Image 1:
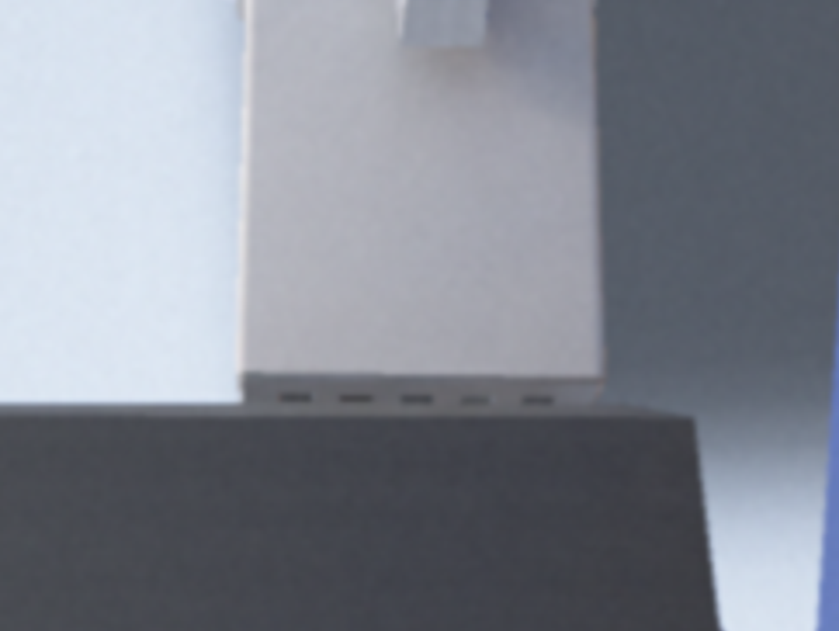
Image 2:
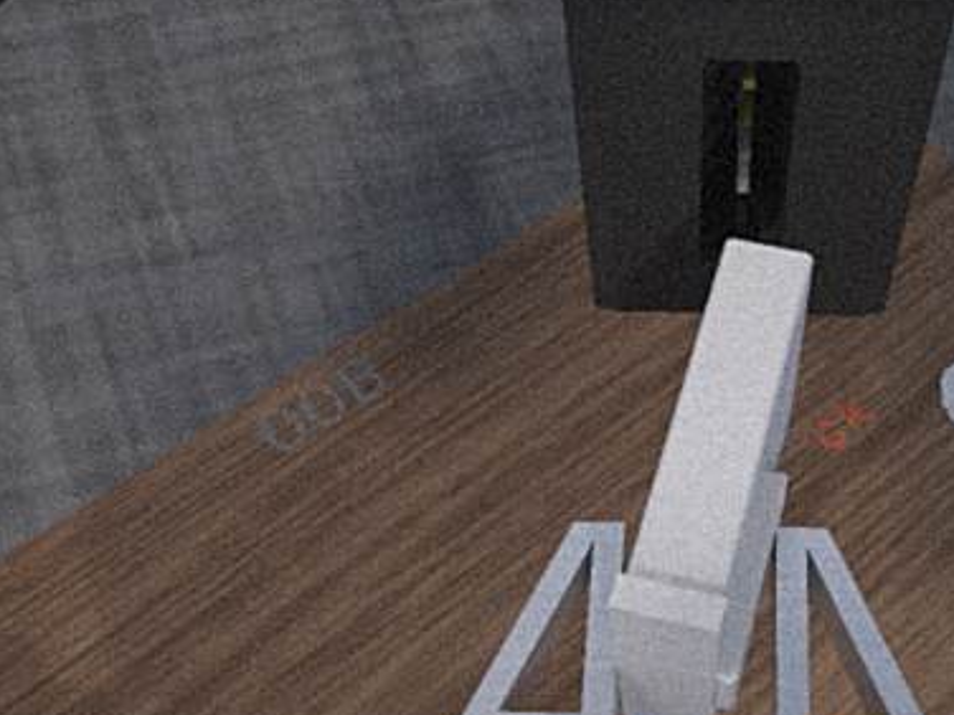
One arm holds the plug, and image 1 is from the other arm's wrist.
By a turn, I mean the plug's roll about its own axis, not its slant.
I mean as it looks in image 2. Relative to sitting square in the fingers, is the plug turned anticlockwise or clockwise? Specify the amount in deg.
0.1° anticlockwise
